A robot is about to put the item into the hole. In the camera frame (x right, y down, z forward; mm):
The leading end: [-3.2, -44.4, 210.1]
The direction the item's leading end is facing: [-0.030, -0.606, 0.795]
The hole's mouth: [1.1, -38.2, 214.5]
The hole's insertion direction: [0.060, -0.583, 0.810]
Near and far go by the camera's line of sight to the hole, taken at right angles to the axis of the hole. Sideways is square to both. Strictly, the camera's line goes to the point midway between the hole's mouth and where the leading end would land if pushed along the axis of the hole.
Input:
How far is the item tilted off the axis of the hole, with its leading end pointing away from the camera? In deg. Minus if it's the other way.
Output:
-1
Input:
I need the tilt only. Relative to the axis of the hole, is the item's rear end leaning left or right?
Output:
right
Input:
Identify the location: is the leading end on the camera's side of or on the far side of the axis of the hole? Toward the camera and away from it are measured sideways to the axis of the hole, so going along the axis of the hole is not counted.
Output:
camera's side
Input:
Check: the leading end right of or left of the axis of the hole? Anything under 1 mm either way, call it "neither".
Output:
left
